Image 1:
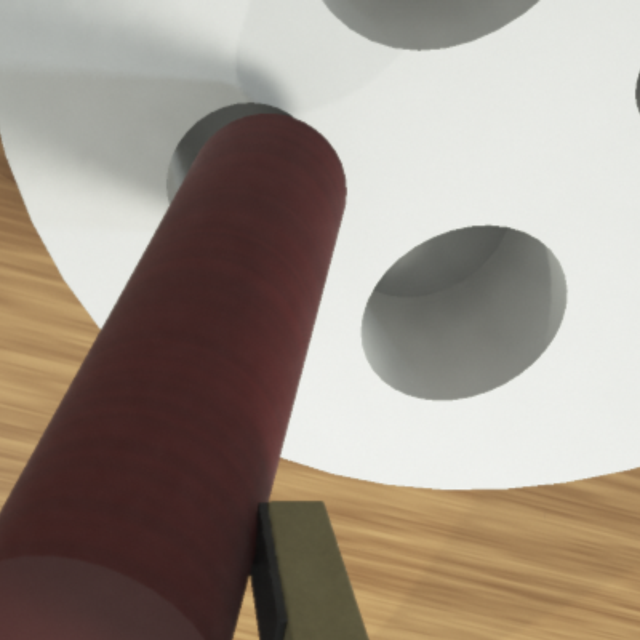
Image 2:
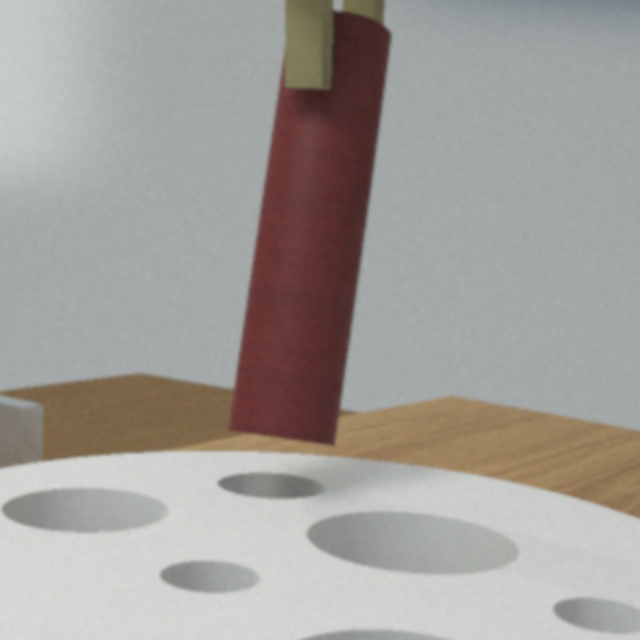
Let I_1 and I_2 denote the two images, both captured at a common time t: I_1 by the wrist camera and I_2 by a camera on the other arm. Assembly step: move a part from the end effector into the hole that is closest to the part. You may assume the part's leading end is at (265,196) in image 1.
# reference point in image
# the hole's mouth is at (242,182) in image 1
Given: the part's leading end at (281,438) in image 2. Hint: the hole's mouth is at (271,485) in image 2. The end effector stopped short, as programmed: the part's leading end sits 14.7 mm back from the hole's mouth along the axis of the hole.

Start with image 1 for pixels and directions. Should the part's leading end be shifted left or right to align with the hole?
left
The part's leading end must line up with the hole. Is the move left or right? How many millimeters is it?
left, 4.0 mm
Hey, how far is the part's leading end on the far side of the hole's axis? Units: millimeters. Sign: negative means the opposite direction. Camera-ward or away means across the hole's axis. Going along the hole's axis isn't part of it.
-2.8
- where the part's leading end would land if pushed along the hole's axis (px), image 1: (261,165)
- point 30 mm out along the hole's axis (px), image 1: (249,251)
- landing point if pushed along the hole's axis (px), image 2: (278,489)
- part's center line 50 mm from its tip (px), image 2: (306,262)
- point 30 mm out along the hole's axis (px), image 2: (277,381)
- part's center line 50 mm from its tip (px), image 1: (212,328)
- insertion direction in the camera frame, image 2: [-0.05, 0.96, 0.27]
